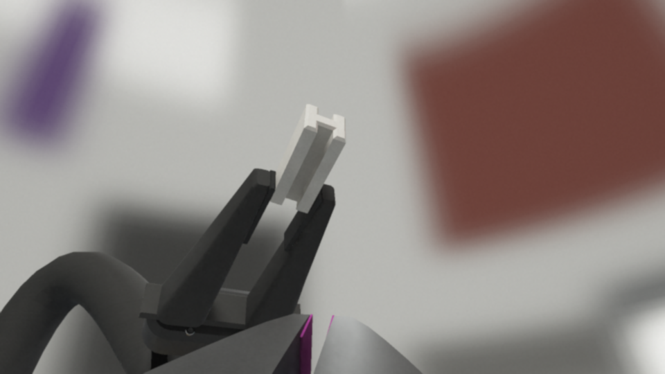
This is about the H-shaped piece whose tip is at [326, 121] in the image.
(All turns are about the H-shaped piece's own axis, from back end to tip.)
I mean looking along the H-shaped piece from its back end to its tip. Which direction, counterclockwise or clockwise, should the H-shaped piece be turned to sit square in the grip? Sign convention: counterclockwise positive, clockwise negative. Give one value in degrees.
-7

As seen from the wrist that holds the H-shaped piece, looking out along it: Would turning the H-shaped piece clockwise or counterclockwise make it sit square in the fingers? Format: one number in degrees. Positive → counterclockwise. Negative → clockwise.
-7

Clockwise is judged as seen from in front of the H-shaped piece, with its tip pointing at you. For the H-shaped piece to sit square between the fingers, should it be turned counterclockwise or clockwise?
Counterclockwise
